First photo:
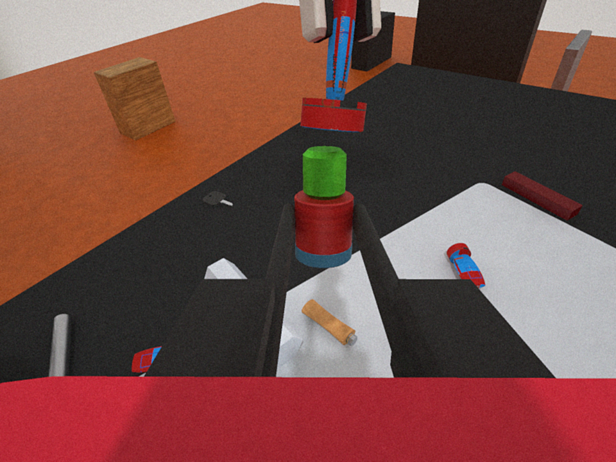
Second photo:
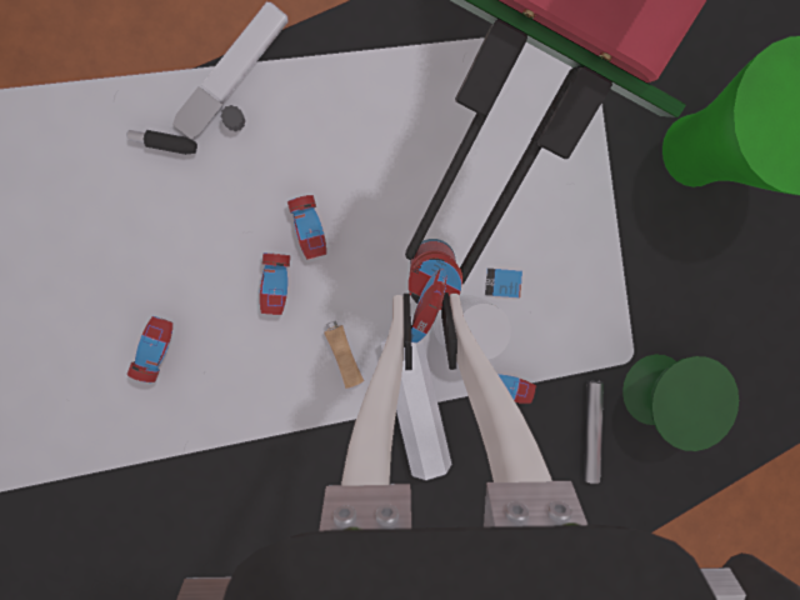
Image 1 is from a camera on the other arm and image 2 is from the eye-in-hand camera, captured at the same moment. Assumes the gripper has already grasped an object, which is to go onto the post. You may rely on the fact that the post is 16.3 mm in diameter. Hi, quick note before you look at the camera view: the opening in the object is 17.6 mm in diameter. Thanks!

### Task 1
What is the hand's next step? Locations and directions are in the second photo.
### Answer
Swing the object's tail end 7 degrees right, pivoting on its leading end. Shift the object 1.0 mm left and 5.6 mm farther from the camera. Then slide it straight on.
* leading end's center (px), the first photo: [331, 129]
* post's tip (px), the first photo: [324, 149]
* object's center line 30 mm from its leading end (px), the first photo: [341, 32]
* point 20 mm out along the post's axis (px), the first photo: [325, 91]
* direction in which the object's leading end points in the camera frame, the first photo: [-0.08, 0.95, 0.31]
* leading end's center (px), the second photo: [436, 278]
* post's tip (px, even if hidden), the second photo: [434, 285]
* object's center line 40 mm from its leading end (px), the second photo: [426, 314]
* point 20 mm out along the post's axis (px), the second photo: [435, 300]
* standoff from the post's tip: 7.9 mm
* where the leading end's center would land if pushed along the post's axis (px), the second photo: [436, 273]
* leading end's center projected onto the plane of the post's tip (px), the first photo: [331, 151]
